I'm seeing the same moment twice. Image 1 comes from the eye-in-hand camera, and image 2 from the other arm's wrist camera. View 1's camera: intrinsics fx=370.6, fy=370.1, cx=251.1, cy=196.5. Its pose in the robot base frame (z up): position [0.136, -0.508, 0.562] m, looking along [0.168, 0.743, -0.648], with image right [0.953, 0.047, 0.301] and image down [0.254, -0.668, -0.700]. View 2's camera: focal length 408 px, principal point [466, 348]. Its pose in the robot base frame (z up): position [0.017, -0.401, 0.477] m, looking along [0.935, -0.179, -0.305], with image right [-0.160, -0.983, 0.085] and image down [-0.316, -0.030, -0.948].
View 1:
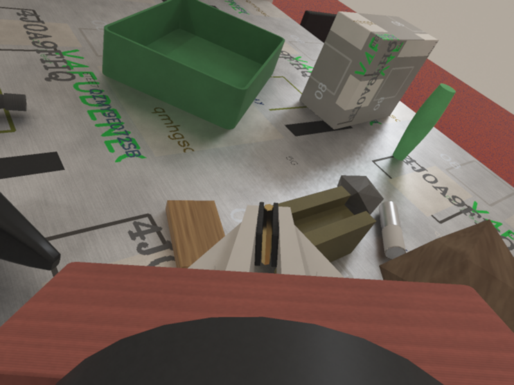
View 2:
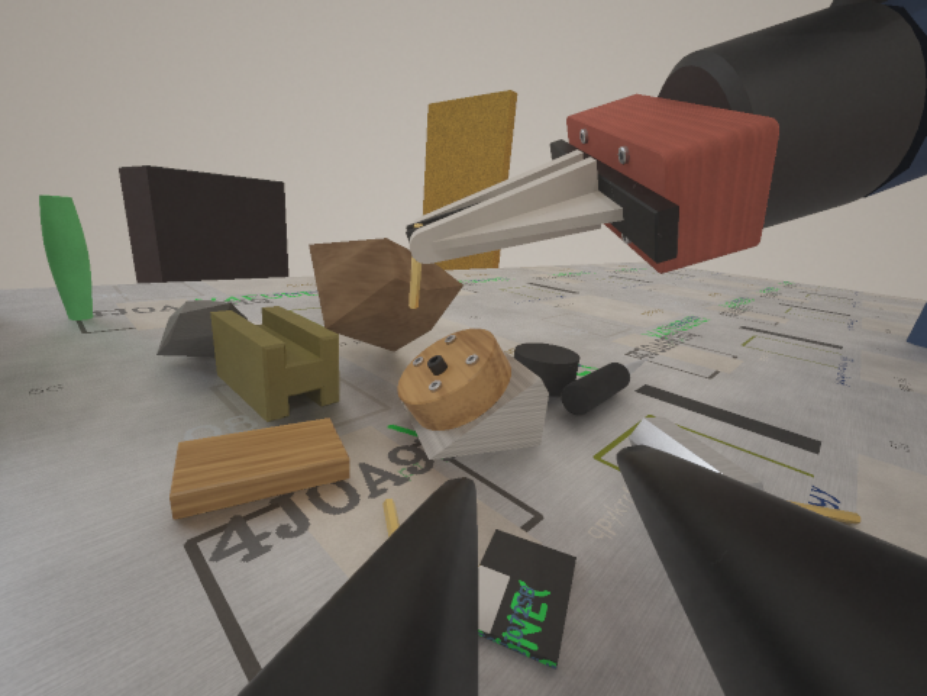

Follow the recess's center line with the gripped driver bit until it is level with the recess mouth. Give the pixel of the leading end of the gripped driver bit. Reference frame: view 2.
[444, 354]
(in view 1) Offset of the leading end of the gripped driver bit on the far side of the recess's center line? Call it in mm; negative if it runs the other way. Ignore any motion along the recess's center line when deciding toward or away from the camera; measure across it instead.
-5
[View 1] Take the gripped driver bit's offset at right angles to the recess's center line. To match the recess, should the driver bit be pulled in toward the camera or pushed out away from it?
Pushed out
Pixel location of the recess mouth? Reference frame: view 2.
[433, 360]
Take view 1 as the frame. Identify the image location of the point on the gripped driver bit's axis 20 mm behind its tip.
[267, 230]
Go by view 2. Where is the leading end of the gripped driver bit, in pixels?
[413, 306]
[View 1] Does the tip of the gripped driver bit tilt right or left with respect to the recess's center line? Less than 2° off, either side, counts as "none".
Right
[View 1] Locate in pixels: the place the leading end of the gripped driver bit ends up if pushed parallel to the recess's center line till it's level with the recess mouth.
[255, 315]
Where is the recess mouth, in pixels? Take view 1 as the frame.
[255, 310]
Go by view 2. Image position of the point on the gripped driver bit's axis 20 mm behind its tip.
[416, 259]
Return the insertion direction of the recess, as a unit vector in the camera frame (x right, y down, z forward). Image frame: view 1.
[-0.17, 0.98, 0.13]
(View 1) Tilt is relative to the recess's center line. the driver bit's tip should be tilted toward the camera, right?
yes
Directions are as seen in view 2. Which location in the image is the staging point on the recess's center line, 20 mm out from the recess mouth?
[408, 322]
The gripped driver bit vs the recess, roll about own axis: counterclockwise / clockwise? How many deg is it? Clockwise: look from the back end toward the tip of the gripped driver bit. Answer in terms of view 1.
Unclear from this view: probably between 23° clockwise and 17° counterclockwise. I'd look again from closer, or from another side.
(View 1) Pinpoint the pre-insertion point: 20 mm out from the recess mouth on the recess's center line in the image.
[263, 268]
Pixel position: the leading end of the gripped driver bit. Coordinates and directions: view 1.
[265, 261]
